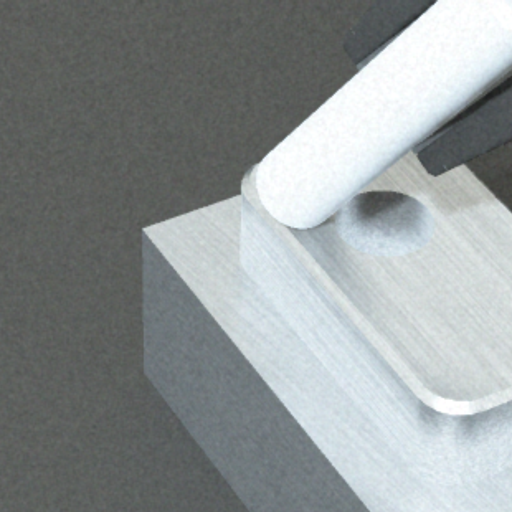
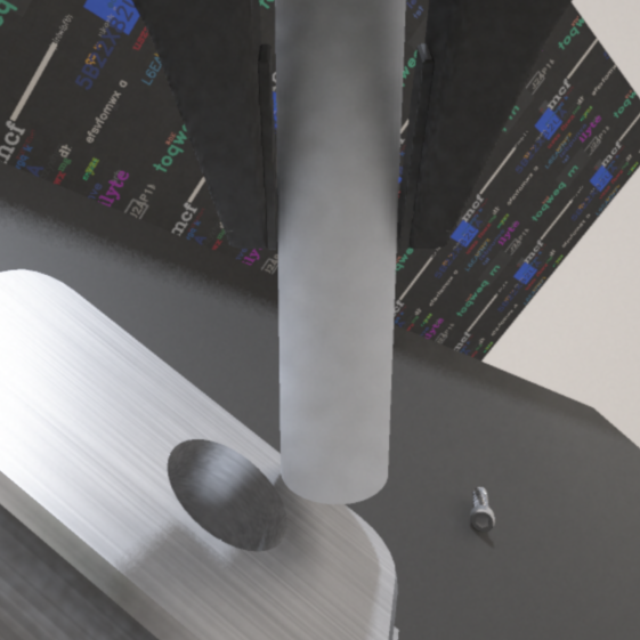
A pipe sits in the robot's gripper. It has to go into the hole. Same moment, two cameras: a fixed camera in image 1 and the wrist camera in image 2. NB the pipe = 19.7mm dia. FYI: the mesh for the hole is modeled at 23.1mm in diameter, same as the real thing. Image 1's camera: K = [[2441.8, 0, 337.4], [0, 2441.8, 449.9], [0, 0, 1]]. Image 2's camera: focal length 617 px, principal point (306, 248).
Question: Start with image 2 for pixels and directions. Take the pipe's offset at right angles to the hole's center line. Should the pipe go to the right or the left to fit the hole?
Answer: It should go to the left.

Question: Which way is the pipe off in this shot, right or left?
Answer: It's off to the right.

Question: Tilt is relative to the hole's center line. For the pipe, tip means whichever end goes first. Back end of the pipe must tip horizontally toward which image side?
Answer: Right

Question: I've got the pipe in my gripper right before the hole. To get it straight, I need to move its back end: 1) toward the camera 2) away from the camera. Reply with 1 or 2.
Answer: 2

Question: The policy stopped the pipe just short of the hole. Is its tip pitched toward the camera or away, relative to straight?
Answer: Its tip is pitched away from the camera.

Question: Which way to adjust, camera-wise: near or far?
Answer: Near.

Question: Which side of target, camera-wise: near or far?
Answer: Far.
